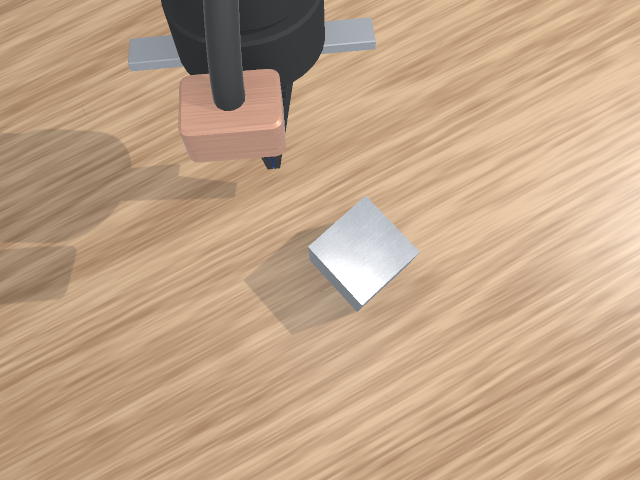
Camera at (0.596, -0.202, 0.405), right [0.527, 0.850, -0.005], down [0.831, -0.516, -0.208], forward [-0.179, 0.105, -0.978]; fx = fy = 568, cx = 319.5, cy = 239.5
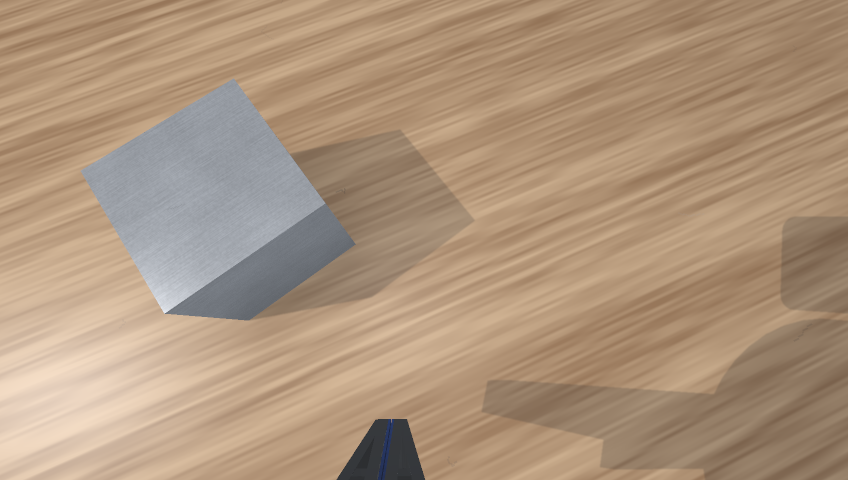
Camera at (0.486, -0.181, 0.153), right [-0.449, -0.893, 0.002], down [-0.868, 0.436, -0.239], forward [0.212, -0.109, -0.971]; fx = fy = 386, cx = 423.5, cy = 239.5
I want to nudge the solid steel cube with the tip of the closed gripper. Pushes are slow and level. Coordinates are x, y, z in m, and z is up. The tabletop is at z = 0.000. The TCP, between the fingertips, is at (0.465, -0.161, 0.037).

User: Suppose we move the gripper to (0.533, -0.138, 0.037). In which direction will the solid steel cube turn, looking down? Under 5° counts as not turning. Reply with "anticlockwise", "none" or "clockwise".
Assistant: clockwise

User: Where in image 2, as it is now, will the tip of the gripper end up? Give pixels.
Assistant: (227, 258)
